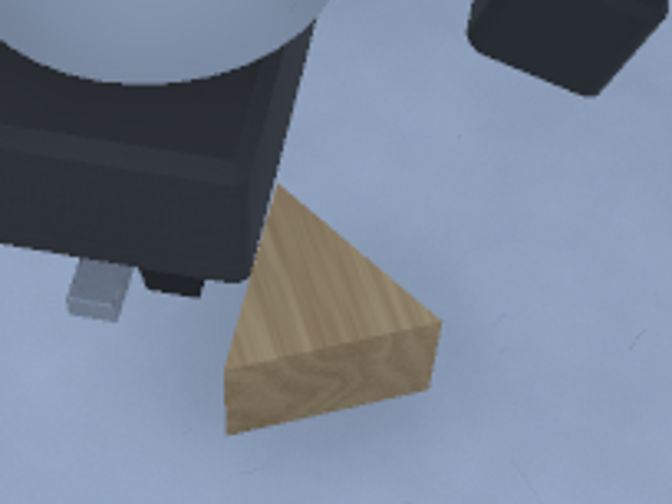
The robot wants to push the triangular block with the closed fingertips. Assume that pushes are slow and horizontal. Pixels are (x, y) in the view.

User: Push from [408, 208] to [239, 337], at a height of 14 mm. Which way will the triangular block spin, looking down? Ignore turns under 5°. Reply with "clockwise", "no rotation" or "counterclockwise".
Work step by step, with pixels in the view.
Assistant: In the view, it goes mostly left.
The center of mass is at [311, 324].
The push's line passes above the center of mass.
Pushing left, above the center of mass, turns it counterclockwise.
Answer: counterclockwise
